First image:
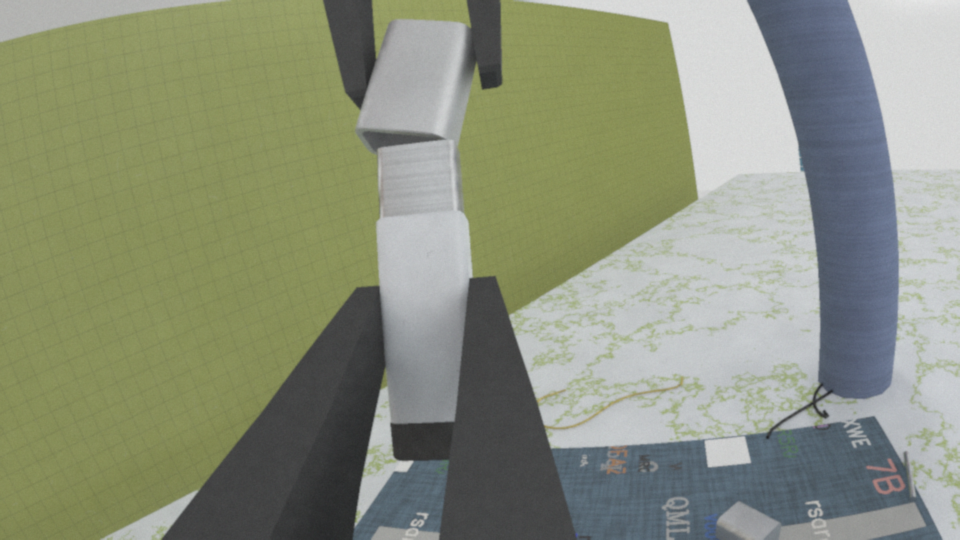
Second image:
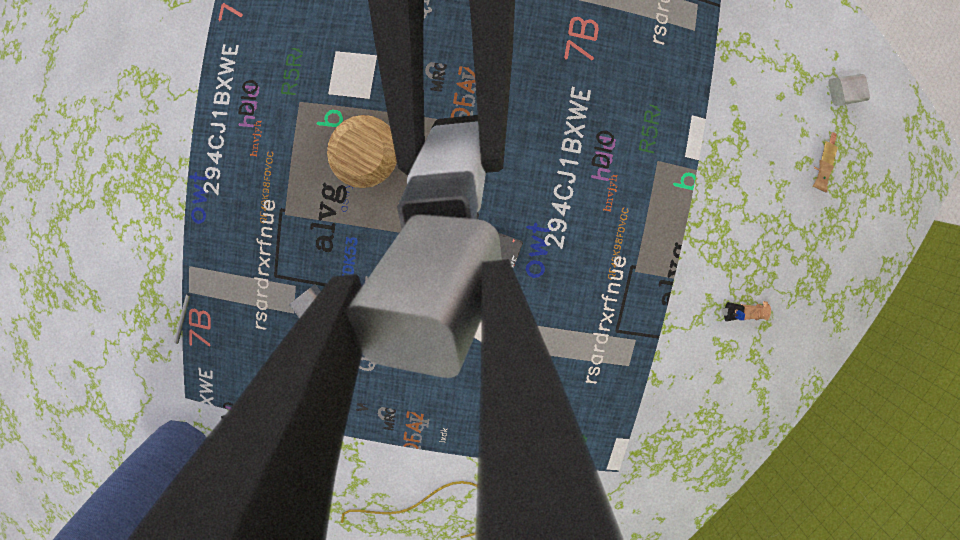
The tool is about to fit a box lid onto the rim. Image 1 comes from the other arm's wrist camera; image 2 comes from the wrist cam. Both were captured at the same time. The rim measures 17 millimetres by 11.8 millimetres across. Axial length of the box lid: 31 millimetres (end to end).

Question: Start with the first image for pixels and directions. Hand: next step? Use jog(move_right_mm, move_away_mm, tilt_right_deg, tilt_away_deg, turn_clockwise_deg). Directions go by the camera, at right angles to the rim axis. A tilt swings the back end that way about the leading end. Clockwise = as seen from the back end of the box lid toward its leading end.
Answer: jog(3.2, -6.0, -15, -4, -2)
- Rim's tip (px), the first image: [419, 151]
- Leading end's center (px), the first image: [405, 146]
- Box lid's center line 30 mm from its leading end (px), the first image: [432, 42]
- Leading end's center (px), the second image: [454, 247]
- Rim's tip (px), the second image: [435, 221]
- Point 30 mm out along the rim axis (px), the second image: [413, 296]
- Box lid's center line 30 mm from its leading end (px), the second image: [403, 340]
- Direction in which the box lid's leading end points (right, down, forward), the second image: [0.30, -0.63, 0.72]
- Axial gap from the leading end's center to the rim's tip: 3.5 mm
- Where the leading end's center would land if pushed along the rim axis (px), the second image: [456, 239]
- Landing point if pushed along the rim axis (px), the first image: [405, 160]

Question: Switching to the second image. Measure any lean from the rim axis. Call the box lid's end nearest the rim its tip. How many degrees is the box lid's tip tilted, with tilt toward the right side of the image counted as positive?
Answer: 11°

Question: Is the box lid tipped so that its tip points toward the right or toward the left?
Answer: Its tip points toward the right.
